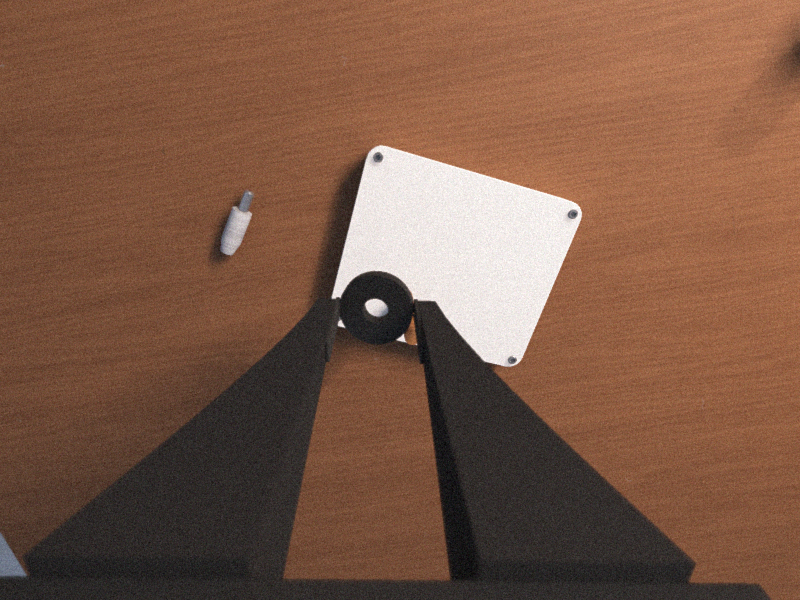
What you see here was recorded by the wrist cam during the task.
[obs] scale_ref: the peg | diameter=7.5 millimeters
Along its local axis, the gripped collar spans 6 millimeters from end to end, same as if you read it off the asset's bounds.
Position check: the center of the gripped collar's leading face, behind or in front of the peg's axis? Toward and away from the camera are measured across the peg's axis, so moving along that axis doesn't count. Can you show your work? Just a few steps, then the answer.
Leading end at (377,305), peg at (413,337)
Gap along the axis ≈ 2.3 mm
Pushed straight on, it lands at (377,303)
Its miss has a component of 37.5 px toward the viewer
Scale that way ≈ 2.18 px/mm
Offset = 37.5 / 2.18 = 17.2 mm
=> In front
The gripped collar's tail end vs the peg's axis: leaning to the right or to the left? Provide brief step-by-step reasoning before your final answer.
Leading end at (377,305)
10 mm back along its center line: (374,314)
If it were straight, that would be at (377,314)
The difference has a component of 3.8 px to the left
At about 2.56 px/mm, that's 3.8 / 2.56 = 1.5 mm
Its tail end leans asin(1.5 / 10) = 9° that way, so its leading end points to the right
=> Left
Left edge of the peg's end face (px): (404,338)
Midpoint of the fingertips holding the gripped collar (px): (376,306)
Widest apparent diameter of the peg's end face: 17 px
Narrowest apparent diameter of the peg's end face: 16 px
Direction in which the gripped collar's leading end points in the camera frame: [0.12, -0.37, 0.92]
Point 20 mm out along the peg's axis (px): (416,358)
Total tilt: 9°
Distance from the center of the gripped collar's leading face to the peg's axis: 21.7 mm
